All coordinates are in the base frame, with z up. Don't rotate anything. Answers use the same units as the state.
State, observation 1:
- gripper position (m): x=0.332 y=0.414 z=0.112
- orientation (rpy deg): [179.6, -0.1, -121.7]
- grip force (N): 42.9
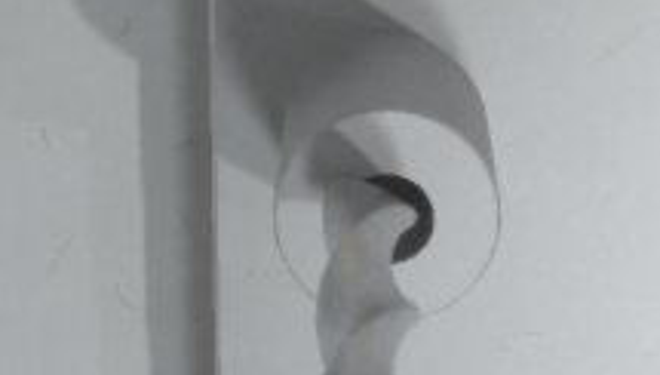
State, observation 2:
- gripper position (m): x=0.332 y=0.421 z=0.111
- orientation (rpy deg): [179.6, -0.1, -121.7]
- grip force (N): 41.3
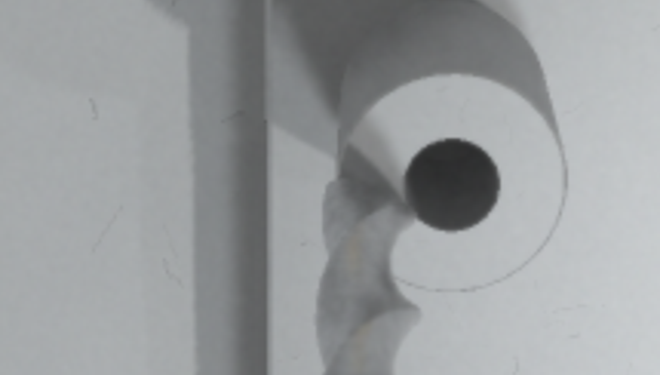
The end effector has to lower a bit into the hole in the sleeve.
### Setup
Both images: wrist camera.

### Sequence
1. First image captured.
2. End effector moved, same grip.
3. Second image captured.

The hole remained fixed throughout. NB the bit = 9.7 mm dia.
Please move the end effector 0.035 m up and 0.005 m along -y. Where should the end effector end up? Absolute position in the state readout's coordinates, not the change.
x=0.332 y=0.416 z=0.146
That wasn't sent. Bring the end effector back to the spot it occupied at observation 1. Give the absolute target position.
x=0.332 y=0.414 z=0.112
